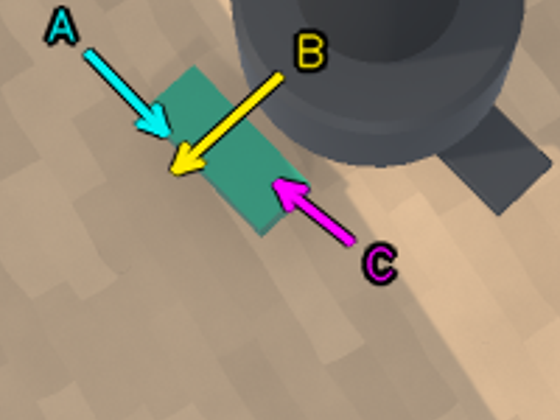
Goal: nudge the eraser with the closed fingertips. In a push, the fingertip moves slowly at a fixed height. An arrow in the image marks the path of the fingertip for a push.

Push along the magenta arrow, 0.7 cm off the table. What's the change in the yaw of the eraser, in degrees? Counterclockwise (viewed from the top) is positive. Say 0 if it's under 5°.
0
